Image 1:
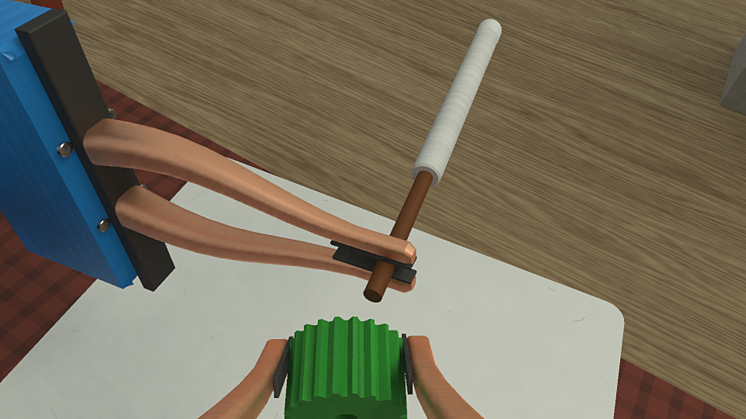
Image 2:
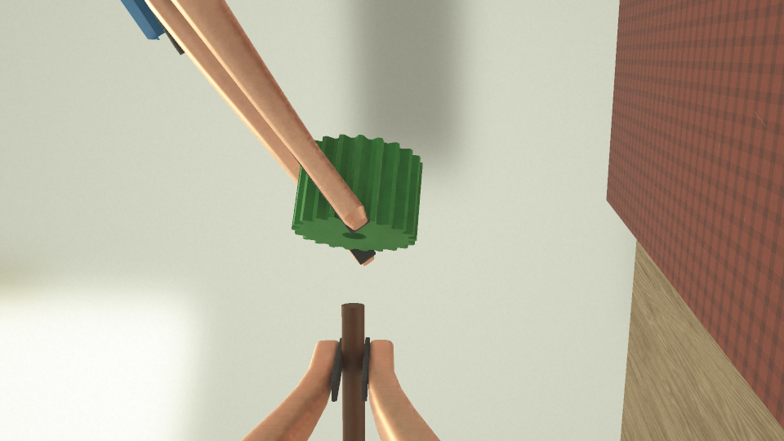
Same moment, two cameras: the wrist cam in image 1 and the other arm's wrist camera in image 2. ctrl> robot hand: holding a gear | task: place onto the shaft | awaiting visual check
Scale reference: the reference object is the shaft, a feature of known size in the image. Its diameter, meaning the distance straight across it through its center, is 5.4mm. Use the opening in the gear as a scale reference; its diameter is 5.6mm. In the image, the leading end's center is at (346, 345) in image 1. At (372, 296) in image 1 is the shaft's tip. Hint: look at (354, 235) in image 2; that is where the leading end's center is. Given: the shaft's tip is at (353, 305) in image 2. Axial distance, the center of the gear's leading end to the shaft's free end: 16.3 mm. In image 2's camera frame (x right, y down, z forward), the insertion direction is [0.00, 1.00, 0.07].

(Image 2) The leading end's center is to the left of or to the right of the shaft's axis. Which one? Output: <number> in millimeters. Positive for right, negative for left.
0.4
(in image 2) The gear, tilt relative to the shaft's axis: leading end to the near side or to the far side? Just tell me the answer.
Near side
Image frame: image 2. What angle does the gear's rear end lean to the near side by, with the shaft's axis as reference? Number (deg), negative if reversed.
-20
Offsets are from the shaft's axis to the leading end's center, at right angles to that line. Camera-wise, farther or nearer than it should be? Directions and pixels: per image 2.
Nearer
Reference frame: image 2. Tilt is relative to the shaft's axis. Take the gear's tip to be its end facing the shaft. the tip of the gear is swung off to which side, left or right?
left
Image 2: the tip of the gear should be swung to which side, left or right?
right
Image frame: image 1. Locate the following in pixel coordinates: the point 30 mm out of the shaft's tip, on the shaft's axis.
(329, 392)
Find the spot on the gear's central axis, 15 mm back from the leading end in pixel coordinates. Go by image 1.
(346, 402)
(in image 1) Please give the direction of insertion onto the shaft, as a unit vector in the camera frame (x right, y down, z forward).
[0.34, -0.66, 0.67]
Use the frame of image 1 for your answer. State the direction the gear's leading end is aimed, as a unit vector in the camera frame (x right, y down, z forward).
[-0.02, -0.76, 0.65]
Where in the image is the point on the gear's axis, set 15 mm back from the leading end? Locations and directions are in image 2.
(360, 174)
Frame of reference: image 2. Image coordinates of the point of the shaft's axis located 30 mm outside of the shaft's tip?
(352, 176)
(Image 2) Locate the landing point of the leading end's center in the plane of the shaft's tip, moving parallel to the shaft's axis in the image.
(354, 306)
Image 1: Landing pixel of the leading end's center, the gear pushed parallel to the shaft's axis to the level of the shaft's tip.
(368, 296)
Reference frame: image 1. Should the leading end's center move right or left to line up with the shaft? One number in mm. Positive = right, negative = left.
0.9
